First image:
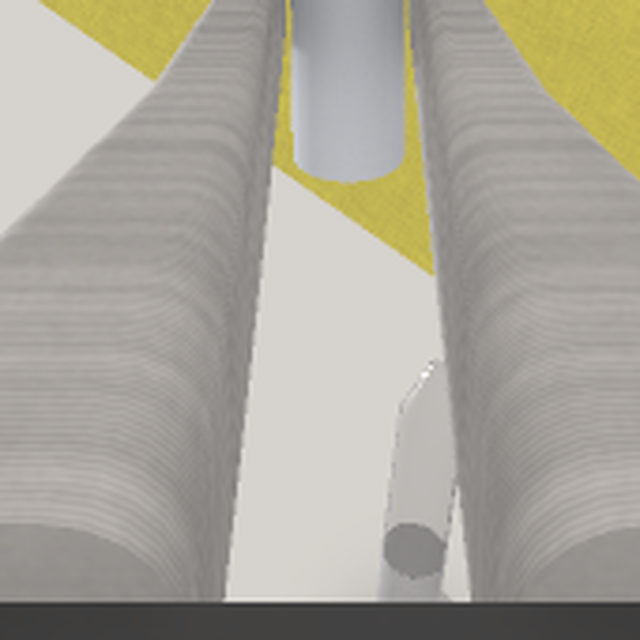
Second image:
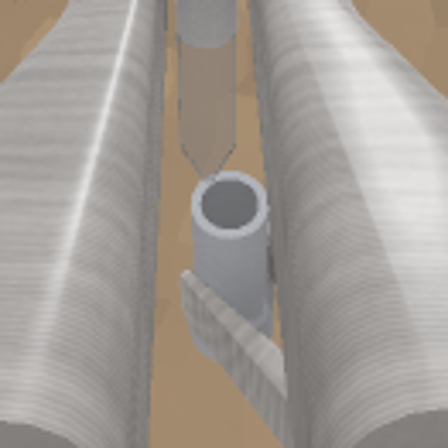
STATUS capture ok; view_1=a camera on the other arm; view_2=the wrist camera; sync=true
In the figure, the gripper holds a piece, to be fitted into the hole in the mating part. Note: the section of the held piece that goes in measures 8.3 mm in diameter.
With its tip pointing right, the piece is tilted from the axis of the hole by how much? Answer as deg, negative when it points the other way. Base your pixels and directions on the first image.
5
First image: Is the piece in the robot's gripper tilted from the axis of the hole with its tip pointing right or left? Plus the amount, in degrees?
5° right
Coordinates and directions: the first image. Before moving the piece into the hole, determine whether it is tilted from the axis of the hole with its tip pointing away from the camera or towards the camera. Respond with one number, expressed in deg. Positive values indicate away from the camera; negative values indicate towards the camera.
-4
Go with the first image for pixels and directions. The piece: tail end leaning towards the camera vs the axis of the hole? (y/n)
No
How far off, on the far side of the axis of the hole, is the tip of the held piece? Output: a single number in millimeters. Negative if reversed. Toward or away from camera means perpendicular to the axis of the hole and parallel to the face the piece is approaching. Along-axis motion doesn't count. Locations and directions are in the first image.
-6.0
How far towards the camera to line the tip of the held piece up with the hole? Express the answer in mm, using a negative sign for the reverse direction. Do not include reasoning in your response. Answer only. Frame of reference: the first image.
-6.0
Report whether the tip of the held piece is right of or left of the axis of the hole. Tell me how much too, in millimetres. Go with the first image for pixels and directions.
11.2 mm right
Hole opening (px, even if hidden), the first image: (348, 154)
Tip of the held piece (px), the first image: (439, 365)
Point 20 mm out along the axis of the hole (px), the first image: (348, 298)
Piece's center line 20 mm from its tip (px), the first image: (421, 493)
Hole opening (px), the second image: (229, 203)
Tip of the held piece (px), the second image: (208, 177)
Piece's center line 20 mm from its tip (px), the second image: (207, 78)
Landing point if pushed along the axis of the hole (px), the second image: (211, 269)
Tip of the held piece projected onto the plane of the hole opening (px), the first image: (442, 180)
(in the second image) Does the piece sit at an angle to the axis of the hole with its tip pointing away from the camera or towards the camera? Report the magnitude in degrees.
6° towards
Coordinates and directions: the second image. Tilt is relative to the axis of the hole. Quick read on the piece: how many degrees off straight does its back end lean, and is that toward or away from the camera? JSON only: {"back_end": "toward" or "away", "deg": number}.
{"back_end": "away", "deg": 6}
